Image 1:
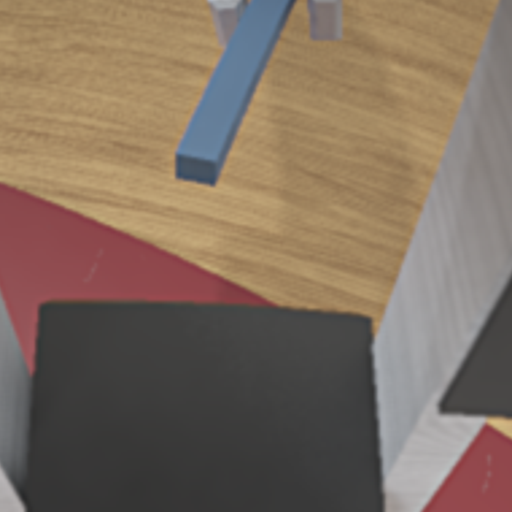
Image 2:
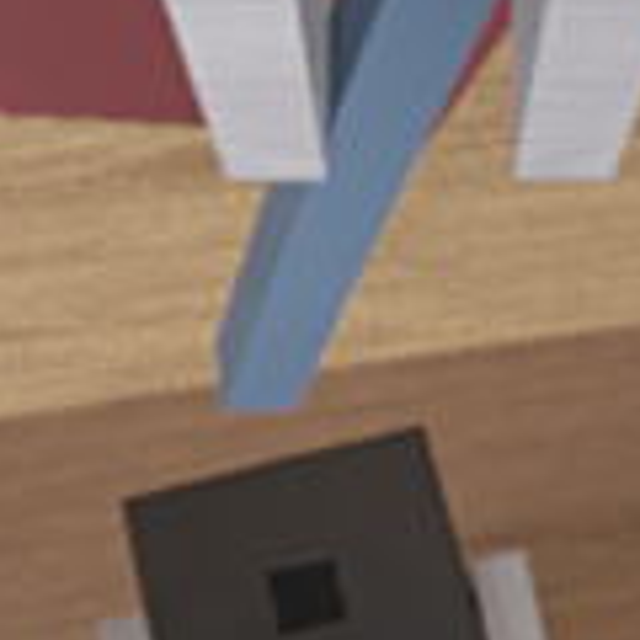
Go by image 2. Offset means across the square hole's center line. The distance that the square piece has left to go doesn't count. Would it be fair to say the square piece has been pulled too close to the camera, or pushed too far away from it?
pushed

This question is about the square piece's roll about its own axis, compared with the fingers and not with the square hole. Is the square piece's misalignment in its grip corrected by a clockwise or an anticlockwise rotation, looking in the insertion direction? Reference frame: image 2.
Clockwise

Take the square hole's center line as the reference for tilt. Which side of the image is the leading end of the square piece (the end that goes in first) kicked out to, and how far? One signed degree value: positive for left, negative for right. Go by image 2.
16.2°

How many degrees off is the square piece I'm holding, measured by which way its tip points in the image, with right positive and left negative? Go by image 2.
-16.2°
